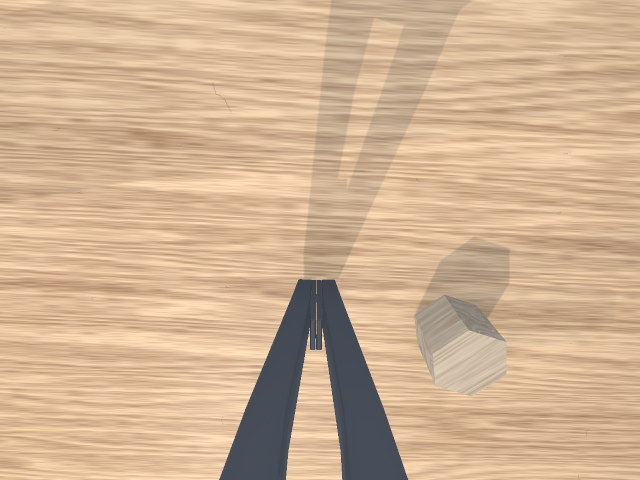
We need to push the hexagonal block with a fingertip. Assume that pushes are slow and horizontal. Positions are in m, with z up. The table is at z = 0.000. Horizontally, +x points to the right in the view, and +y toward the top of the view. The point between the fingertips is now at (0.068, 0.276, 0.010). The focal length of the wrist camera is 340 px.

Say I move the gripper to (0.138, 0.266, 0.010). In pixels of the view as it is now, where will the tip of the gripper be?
(449, 309)

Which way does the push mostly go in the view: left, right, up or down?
right

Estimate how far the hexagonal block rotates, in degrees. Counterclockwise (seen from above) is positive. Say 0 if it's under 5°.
-34

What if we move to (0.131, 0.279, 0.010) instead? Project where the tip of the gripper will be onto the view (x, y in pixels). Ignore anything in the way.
(440, 286)
